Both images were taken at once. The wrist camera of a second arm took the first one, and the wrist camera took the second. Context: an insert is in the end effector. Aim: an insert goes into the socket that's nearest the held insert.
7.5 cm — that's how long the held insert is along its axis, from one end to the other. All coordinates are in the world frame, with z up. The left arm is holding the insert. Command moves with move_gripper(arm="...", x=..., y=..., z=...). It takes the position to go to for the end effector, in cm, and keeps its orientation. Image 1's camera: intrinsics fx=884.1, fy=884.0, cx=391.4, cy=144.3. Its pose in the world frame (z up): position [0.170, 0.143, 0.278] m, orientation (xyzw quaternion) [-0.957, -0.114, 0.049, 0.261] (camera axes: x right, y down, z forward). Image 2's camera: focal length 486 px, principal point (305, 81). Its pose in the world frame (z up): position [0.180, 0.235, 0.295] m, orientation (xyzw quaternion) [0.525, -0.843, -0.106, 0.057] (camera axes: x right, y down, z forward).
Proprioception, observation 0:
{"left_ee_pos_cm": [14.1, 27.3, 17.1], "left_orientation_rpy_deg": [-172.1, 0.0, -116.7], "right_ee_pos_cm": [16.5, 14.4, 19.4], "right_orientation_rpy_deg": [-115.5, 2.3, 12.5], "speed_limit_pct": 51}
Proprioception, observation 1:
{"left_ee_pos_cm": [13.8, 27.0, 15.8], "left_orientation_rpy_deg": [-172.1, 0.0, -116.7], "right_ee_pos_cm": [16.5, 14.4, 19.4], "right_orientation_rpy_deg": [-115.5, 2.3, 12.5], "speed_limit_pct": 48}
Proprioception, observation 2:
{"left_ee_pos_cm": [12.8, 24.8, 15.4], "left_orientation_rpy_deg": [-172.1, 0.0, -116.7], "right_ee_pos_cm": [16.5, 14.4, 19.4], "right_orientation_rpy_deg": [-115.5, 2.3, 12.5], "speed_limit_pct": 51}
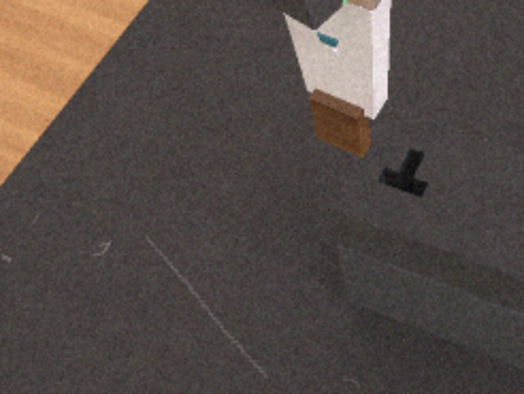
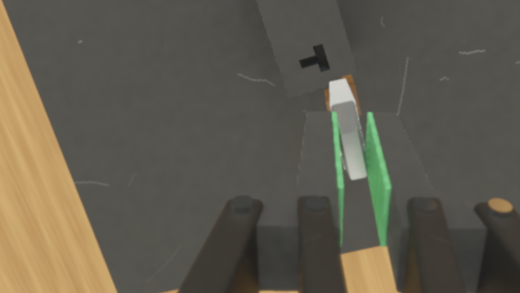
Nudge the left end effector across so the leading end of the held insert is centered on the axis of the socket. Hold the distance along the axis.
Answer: move_gripper(arm="left", x=14.0, y=25.5, z=15.4)
